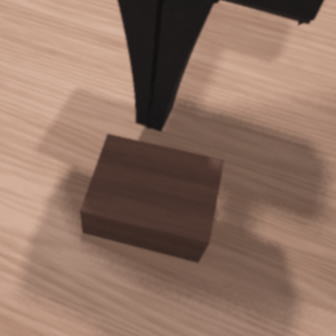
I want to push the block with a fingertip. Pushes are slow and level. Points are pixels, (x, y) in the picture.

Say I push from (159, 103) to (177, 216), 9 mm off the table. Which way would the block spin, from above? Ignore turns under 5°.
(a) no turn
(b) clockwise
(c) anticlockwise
b
